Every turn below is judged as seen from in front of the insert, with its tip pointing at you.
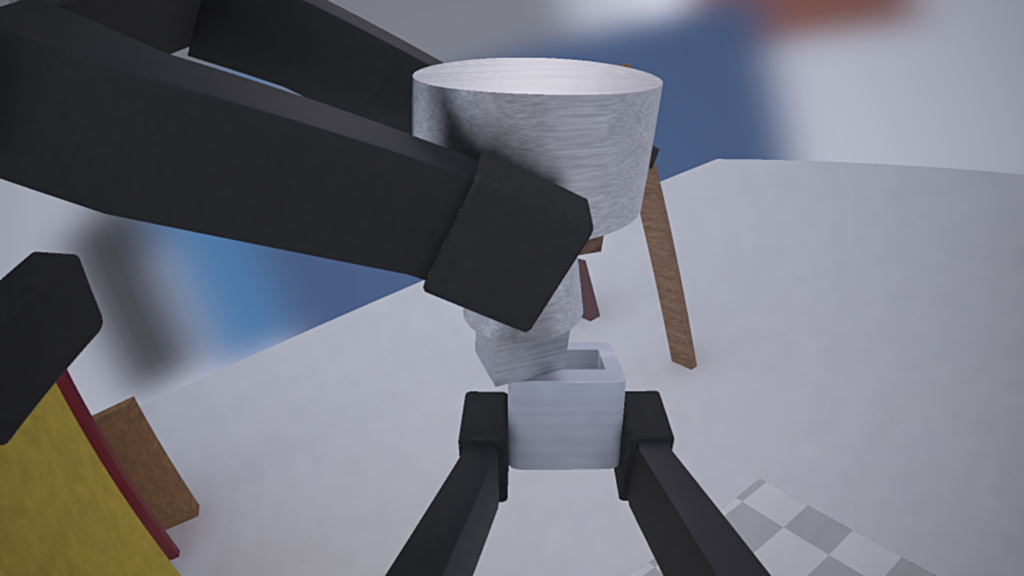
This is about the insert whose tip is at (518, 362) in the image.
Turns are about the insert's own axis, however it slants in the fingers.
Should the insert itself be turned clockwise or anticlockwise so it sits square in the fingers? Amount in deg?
Anticlockwise, 25.3°

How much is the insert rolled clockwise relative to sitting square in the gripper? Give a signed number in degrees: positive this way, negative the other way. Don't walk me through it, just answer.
+25.3
